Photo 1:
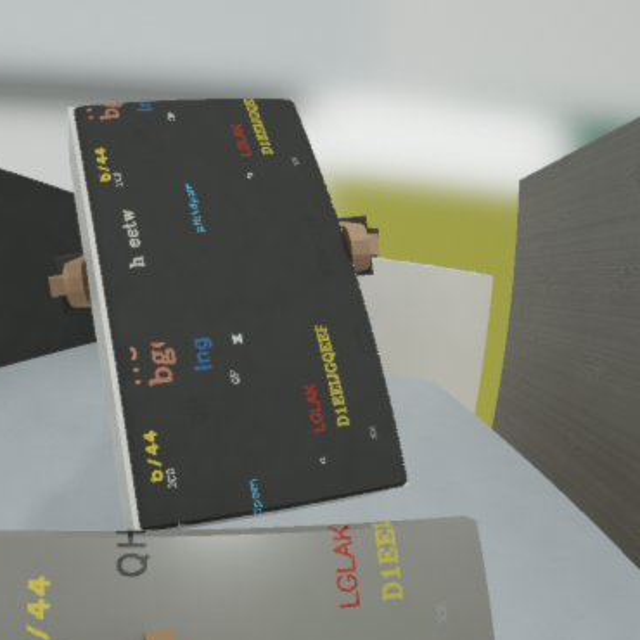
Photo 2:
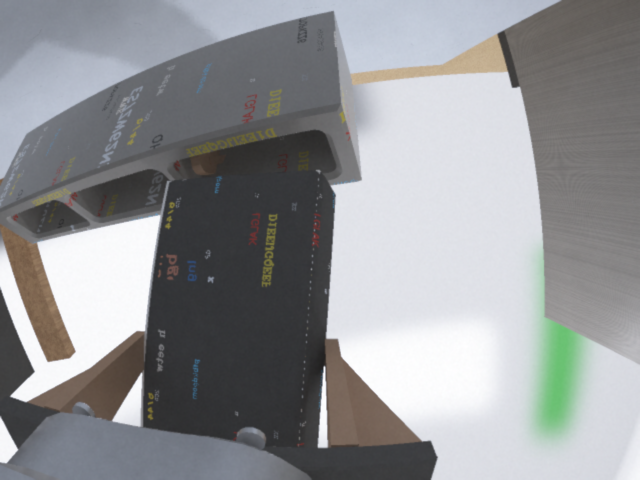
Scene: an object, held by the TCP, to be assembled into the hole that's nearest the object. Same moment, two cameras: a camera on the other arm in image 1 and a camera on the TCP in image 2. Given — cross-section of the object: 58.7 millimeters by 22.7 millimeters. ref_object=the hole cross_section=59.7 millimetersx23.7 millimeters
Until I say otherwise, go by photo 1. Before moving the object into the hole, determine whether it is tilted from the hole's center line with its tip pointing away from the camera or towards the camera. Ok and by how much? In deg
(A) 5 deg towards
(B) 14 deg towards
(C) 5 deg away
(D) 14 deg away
D
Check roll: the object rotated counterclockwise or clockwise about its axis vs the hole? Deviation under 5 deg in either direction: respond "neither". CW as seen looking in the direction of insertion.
neither
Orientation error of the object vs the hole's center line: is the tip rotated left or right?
Right
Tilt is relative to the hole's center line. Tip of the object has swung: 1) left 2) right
2
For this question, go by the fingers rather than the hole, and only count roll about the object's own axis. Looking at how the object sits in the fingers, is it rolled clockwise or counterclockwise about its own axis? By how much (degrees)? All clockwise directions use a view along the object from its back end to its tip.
Counterclockwise, 15 deg
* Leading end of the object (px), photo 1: (268, 513)
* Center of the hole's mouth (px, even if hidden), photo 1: (272, 549)
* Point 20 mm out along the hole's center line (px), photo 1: (263, 458)
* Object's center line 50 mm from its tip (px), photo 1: (224, 291)
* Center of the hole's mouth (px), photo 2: (251, 169)
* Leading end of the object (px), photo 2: (249, 186)
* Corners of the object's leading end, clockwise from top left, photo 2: (167, 180), (321, 169), (336, 194), (198, 199)
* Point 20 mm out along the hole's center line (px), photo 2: (246, 216)
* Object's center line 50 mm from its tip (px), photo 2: (232, 331)
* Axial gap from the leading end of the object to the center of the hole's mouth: 0.8 cm
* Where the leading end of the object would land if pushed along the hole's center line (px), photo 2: (251, 169)
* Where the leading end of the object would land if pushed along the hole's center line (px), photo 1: (272, 549)
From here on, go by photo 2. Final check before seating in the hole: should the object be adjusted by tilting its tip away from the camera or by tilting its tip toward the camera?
It should be adjusted by tilting its tip 15° away from the camera.
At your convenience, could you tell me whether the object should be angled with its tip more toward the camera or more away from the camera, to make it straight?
Away
